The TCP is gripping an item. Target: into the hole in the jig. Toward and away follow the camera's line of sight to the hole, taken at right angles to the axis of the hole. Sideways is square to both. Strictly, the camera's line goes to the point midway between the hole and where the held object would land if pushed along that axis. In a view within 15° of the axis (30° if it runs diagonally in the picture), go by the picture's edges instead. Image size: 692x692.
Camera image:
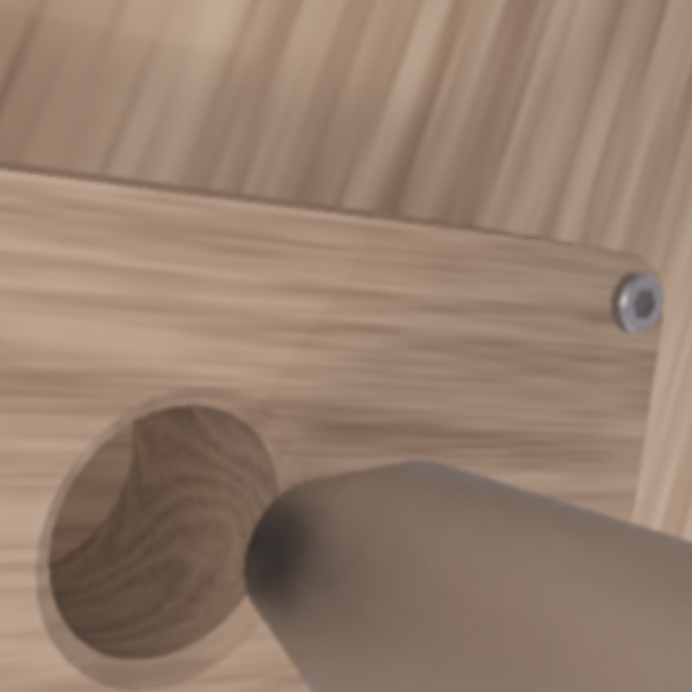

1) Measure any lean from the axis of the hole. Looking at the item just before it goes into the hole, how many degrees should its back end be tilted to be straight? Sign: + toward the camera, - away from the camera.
+6°

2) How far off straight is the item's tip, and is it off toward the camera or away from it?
6°, toward the camera

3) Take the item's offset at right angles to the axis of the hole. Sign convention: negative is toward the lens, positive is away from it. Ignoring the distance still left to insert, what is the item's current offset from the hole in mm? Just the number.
11

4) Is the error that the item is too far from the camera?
Yes

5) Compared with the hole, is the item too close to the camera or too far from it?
Too far
